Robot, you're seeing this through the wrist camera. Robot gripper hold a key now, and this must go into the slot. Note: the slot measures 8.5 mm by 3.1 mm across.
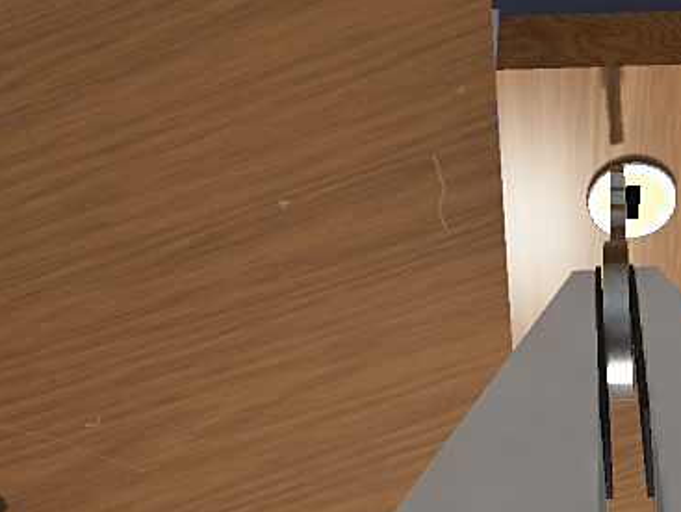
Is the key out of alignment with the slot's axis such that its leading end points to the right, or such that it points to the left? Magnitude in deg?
right, 7 degrees
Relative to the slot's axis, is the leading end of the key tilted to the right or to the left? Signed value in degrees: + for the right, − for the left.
7
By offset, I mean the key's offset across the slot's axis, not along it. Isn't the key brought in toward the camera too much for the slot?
Yes
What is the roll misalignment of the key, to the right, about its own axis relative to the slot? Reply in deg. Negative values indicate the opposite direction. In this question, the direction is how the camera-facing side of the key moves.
-5
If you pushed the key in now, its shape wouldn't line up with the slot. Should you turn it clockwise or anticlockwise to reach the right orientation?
Turn it clockwise.
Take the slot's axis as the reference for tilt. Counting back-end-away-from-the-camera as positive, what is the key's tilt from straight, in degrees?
4 degrees
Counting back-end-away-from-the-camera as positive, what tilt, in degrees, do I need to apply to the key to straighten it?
-4 degrees
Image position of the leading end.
[617, 169]
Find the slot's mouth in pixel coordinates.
[632, 202]
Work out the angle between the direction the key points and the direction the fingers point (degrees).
13 degrees
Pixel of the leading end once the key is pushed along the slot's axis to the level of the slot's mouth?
[615, 158]
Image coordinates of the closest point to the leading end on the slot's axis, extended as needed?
[635, 214]
